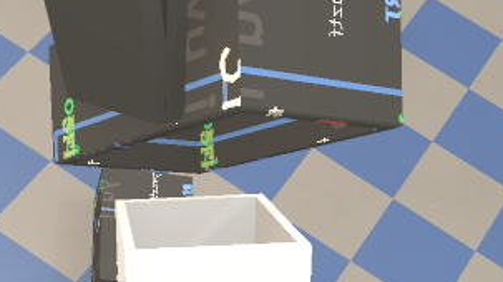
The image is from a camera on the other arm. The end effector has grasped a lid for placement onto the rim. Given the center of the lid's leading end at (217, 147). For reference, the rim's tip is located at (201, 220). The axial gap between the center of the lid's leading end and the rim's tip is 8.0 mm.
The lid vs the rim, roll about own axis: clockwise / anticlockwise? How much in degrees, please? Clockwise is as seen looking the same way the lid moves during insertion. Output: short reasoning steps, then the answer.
Across its leading end, its midline runs from (135, 140) to (289, 153)
Matched to the rim, that would run from (115, 151) to (318, 142)
So it's rolled about 34° anticlockwise
So: Anticlockwise, 34°
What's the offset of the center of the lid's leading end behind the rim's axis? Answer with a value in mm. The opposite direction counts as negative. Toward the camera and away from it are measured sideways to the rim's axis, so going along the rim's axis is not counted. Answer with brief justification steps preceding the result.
Leading end at (217, 147), rim at (201, 220)
Gap along the axis ≈ 8.0 mm
Pushed straight on, it lands at (216, 210)
Its miss has a component of 9.3 px away from the viewer
Scale that way ≈ 1.61 px/mm
Offset = 9.3 / 1.61 = 5.8 mm
So: 5.8
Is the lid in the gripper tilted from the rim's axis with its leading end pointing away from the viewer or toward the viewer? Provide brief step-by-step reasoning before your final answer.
If it were straight, the lid would be seen about 82° from end-on
It's seen about 100° from end-on
Its tail end leans 100 - 82 = 18° away from the viewer, so its leading end points toward the viewer
So: Toward
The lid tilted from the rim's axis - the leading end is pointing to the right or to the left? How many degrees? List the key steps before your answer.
Leading end at (217, 147)
10 mm back along its center line: (214, 66)
If it were straight, that would be at (217, 63)
The difference has a component of 2.7 px to the left
At about 8.14 px/mm, that's 2.7 / 8.14 = 0.3 mm
Its tail end leans asin(0.3 / 10) = 2° that way, so its leading end points to the right
So: Right, 2°
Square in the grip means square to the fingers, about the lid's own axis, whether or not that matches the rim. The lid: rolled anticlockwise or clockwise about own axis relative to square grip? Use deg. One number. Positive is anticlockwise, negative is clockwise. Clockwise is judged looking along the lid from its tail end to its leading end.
3
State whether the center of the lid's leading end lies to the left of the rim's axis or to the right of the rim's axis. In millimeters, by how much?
Right, 1.9 mm
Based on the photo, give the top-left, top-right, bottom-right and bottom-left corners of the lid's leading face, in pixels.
(53, 164), (241, 108), (402, 127), (200, 174)
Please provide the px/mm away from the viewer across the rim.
1.7
